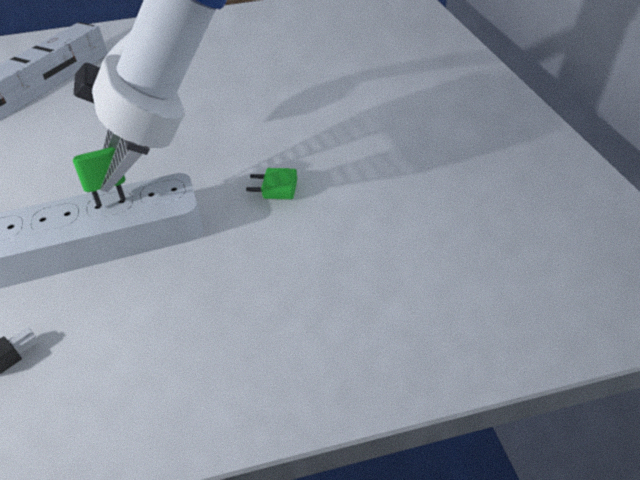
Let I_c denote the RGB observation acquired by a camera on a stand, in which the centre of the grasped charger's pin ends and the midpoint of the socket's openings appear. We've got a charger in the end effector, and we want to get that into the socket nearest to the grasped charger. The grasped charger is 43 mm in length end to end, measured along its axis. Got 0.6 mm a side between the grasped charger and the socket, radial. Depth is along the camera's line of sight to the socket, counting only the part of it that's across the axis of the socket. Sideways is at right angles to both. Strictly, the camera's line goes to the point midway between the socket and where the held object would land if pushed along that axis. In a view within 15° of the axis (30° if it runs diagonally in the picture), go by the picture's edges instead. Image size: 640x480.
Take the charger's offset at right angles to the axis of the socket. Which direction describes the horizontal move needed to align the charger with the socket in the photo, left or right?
Left
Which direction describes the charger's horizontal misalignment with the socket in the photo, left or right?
Right
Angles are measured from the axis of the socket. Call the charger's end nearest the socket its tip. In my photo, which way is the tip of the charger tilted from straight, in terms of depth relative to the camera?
Toward the camera
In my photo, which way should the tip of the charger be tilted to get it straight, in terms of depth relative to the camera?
Away from the camera
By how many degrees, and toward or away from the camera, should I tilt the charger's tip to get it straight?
18 degrees, away from the camera.
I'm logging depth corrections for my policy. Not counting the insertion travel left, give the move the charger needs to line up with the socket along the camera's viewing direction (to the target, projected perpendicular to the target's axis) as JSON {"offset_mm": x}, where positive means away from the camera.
{"offset_mm": 4.0}
